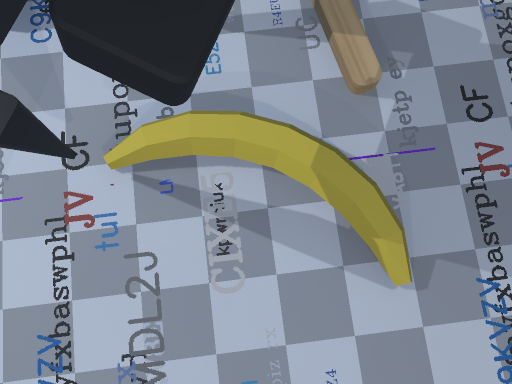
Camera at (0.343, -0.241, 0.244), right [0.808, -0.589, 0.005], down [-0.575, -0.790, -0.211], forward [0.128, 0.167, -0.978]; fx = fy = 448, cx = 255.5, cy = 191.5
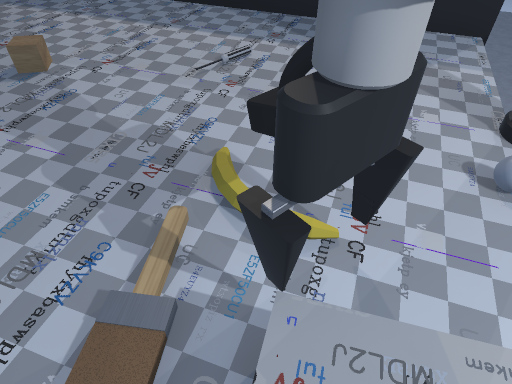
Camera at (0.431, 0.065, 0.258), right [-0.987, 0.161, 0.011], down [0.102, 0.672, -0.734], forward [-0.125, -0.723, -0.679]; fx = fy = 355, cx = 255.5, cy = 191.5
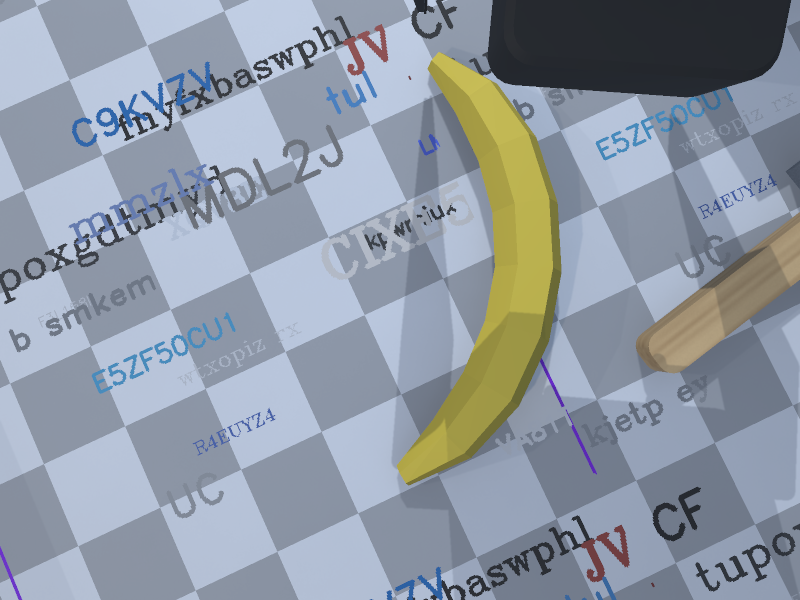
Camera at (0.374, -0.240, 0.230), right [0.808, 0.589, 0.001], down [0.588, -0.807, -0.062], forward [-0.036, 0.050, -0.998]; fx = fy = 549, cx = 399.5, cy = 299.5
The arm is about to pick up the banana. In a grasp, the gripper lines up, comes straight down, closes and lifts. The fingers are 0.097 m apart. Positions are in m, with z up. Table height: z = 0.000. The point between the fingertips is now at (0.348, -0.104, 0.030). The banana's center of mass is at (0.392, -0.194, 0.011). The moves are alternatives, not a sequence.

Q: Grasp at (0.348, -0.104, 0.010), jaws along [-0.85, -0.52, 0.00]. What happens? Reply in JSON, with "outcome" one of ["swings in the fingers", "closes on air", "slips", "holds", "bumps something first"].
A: {"outcome": "closes on air"}

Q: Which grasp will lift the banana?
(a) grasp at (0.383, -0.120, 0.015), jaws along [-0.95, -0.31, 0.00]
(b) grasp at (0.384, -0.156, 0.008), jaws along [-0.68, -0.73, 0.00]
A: (b)

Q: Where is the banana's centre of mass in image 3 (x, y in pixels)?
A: (501, 267)

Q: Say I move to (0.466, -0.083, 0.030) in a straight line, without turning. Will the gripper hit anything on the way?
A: No

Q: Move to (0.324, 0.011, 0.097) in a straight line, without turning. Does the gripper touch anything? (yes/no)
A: yes
